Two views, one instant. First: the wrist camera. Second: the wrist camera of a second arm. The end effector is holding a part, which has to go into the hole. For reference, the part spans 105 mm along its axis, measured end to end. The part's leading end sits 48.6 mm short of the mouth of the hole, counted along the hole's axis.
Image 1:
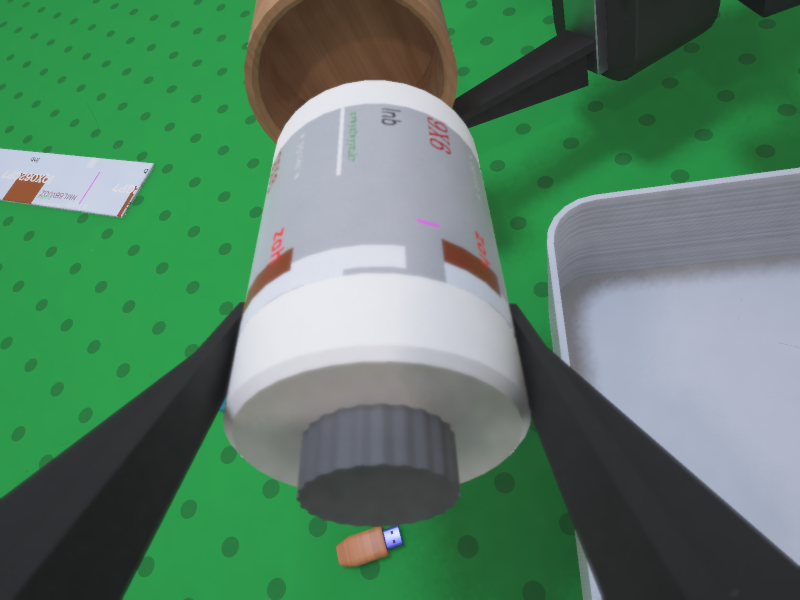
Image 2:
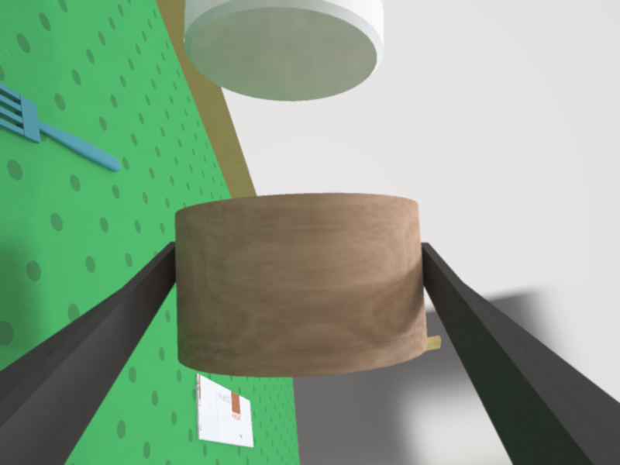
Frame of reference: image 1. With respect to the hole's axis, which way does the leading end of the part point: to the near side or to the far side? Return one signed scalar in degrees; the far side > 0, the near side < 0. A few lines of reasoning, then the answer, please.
If it were straight, the part would be seen about 39° from end-on
It's seen about 36° from end-on
Its rear end leans 39 - 36 = 3° to the near side, so its leading end points to the far side
Final answer: 3
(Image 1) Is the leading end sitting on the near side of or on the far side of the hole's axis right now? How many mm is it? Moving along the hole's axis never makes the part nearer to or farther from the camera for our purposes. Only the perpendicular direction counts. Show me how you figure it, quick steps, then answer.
Image 1: leading end at (376, 172), hole at (352, 89)
Image 2: leading end at (284, 64), hole at (297, 213)
Let g be the gap along the axis, d the offset away from image 1's camera, and s the offset to the right in image 1
s ≈ 6.6 mm
In image 1 it looks 24.6 mm out along the axis: 0.51 g + 0.86 d - 0.03 s = 24.6
In image 2 it looks 49.0 mm out along the axis: 0.99 g - 0.04 d + 0.12 s = 49.0
Solving: g = 48.7 mm, d = 0.0 mm
Final answer: 0.0 mm
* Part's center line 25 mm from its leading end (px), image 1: (377, 225)
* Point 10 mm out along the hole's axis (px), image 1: (353, 105)
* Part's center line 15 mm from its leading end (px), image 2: (285, 20)
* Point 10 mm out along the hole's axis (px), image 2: (296, 183)
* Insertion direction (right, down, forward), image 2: [0.04, 1.00, -0.08]
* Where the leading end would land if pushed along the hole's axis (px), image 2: (291, 211)
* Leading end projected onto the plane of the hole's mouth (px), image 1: (370, 88)
